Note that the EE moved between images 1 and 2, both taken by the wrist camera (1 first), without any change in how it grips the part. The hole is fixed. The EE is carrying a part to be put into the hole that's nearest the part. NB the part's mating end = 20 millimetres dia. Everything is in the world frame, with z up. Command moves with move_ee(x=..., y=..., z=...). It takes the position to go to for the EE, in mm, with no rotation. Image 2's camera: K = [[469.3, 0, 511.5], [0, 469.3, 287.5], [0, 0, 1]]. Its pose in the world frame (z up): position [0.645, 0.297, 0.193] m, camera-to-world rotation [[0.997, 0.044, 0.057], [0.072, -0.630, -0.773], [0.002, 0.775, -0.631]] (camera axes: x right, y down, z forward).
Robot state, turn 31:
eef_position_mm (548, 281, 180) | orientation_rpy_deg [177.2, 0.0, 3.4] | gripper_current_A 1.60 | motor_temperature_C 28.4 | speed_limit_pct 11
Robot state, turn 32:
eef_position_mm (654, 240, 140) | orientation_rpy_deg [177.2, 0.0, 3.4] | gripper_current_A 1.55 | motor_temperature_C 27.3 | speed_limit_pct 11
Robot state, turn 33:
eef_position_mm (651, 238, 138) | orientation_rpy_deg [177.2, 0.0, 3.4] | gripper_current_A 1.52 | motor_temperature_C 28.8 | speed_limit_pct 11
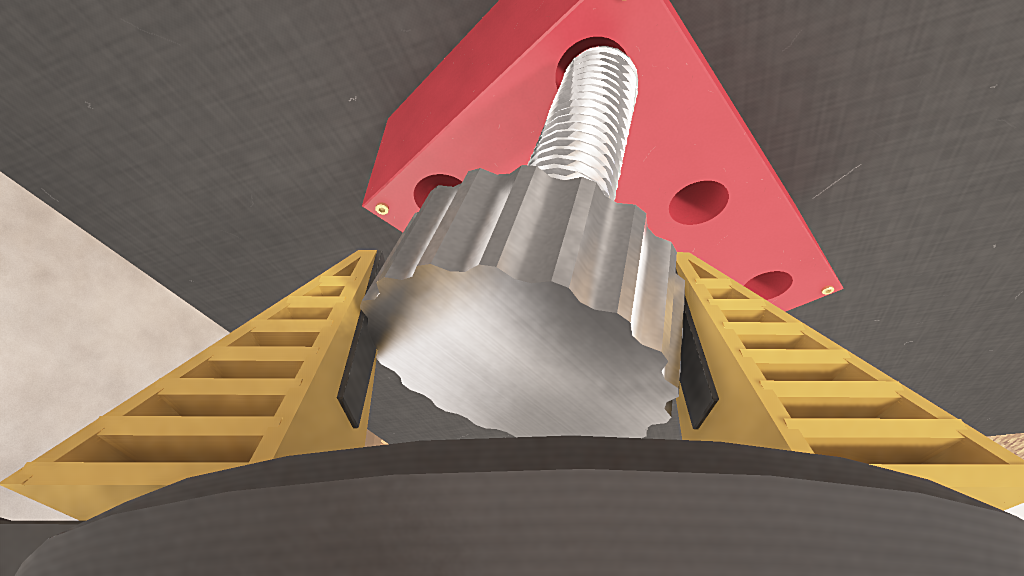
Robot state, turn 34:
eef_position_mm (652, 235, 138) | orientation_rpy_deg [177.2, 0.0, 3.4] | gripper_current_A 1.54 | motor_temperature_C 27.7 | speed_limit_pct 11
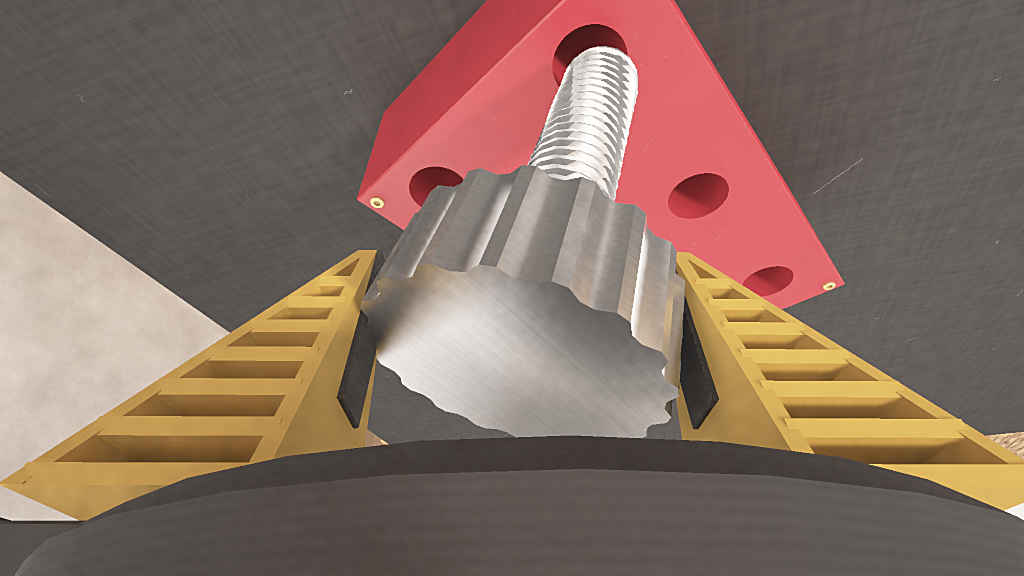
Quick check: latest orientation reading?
[177.2, 0.0, 3.4]
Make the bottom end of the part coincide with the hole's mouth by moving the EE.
move_ee(x=650, y=234, z=127)
